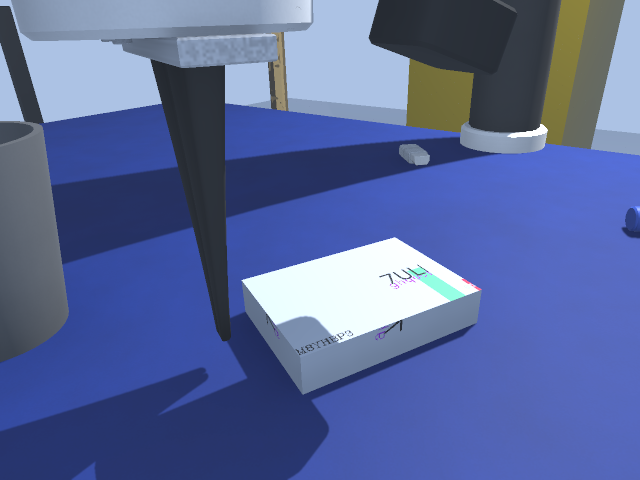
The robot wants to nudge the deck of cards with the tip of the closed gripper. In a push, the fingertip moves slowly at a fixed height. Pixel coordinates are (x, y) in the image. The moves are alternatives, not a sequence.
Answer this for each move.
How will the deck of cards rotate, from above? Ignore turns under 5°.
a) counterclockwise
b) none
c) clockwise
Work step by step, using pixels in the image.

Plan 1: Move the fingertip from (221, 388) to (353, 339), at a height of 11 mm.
Center of mass: (357, 301)
Looking along the push, its line passes 26 mm right of the center of mass.
Pushing on the right turns it counterclockwise.
Answer: a

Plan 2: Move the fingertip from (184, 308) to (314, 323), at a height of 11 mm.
Center of mass: (357, 301)
Looking along the push, its line passes 24 mm right of the center of mass.
Pushing on the right turns it counterclockwise.
Answer: a

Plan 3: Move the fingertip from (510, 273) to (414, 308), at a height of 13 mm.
Center of mass: (357, 301)
Looking along the push, its line passes 23 mm left of the center of mass.
Pushing on the left turns it clockwise.
Answer: c

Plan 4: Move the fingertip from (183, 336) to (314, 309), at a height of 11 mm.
Center of mass: (357, 301)
Looking along the push, its line passes 2 mm right of the center of mass.
That leaves almost no lever to turn it.
Answer: b

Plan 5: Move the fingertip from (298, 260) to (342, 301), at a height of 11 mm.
Center of mass: (357, 301)
Looking along the push, its line passes 8 mm right of the center of mass.
Pushing on the right turns it counterclockwise.
Answer: a
